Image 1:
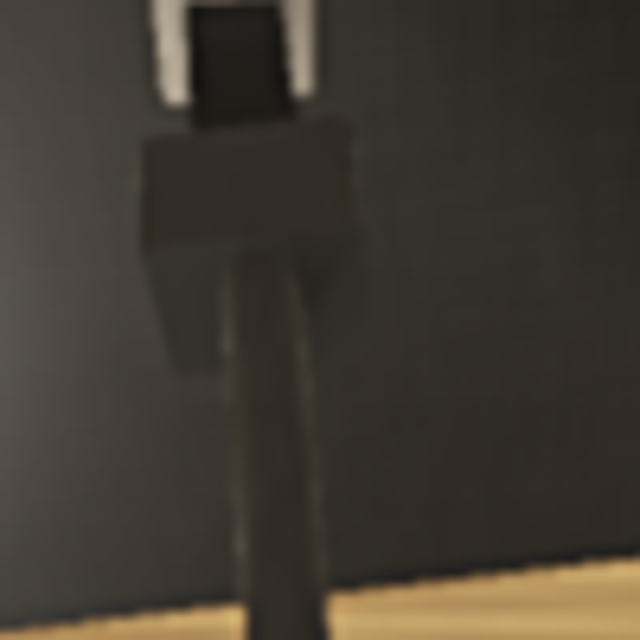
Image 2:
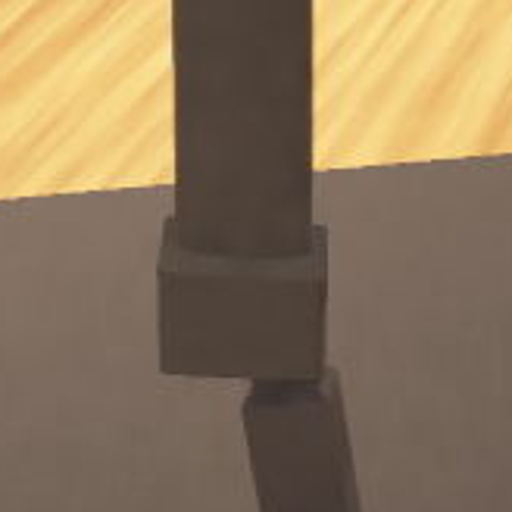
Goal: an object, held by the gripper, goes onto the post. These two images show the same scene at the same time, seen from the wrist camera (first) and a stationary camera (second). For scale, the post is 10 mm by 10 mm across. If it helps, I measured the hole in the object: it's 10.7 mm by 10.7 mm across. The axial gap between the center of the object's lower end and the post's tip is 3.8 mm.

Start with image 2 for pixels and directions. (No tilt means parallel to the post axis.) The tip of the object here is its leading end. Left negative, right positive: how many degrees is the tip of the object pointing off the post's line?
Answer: -9°

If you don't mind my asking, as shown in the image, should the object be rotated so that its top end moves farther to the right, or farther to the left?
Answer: Its top end should move 9° farther to the left.
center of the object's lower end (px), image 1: (254, 196)
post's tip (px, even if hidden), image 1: (250, 207)
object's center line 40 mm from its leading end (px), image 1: (285, 599)
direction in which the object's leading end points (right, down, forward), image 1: [-0.08, -0.89, 0.44]
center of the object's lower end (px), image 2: (244, 348)
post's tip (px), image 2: (288, 379)
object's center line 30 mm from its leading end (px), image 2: (243, 84)
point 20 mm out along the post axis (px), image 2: (257, 207)
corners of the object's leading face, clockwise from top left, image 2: (167, 314), (326, 323), (324, 384), (158, 374)
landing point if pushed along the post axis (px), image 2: (250, 380)
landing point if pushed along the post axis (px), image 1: (251, 168)

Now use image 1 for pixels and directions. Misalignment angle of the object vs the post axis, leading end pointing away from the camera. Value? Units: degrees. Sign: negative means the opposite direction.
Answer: -10

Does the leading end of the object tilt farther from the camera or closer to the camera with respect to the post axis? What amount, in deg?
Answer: closer, 10°

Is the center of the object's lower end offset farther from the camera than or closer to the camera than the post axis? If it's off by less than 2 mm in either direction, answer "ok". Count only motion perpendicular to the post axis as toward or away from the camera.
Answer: closer

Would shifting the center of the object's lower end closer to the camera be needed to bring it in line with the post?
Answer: no
